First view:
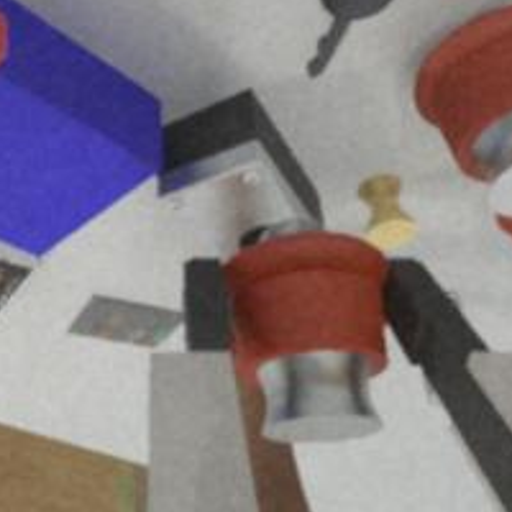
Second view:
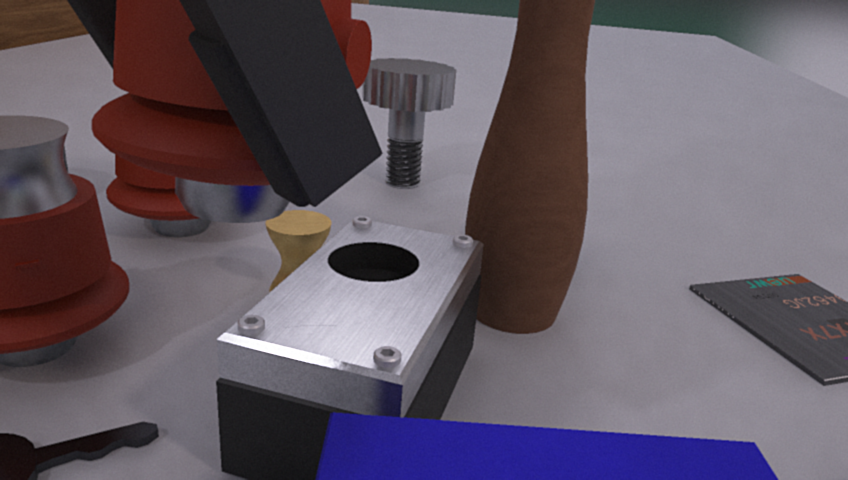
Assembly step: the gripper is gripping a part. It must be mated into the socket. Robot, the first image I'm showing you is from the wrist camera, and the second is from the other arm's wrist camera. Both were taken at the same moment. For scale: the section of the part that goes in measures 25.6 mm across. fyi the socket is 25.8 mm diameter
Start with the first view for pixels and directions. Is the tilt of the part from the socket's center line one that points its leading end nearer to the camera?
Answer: Yes
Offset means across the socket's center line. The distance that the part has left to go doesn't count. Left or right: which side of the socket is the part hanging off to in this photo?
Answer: right
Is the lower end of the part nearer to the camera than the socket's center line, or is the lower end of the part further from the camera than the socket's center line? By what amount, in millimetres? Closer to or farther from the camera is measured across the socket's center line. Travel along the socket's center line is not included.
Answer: 39.5 mm nearer
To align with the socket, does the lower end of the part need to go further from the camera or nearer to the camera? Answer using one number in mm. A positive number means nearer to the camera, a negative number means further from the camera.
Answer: -39.5
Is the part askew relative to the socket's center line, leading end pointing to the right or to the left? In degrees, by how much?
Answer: 1 degree right
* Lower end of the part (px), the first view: (294, 234)
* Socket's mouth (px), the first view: (268, 241)
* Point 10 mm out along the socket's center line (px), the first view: (270, 261)
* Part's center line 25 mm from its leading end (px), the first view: (303, 299)
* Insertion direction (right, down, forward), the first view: [0.00, -0.82, 0.57]
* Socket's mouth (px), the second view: (373, 260)
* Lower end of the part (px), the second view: (235, 205)
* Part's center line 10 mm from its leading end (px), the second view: (236, 163)
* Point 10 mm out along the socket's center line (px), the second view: (375, 228)
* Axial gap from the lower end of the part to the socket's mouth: 24.4 mm
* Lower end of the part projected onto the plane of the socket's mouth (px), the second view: (239, 299)
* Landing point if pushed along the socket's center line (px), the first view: (285, 181)
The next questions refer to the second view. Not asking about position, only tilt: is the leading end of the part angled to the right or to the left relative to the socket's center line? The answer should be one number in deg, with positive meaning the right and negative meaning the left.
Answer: -3
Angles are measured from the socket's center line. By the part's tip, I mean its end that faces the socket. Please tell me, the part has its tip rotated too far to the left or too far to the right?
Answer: Too far to the left.
